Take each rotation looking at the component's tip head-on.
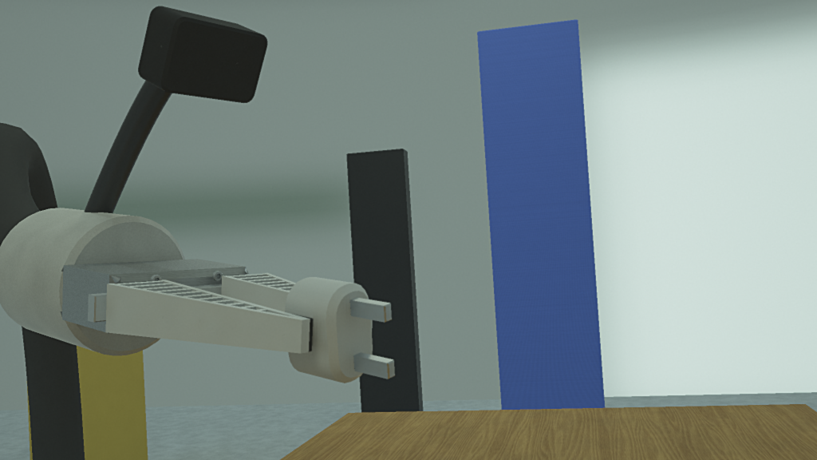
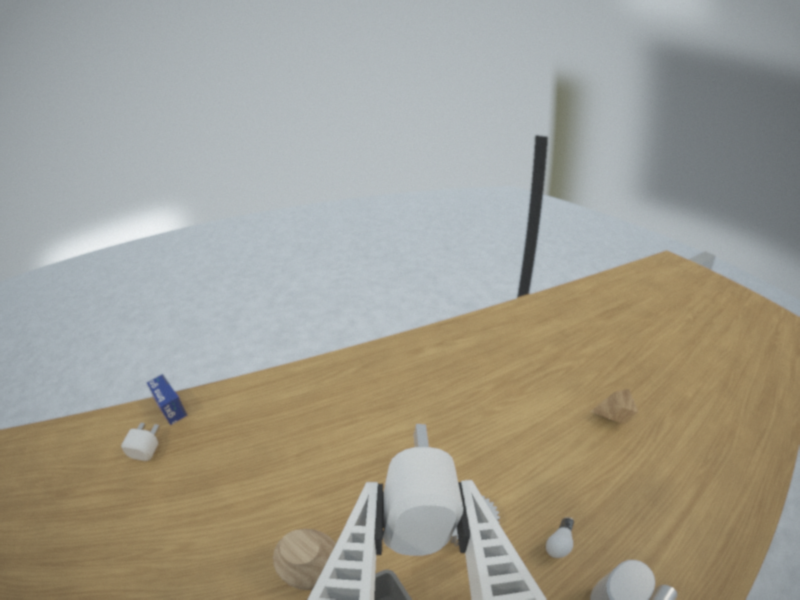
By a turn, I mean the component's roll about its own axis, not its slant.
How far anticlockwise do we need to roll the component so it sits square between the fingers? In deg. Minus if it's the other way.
-9.1
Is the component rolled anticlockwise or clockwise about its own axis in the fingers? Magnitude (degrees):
anticlockwise, 9.1°
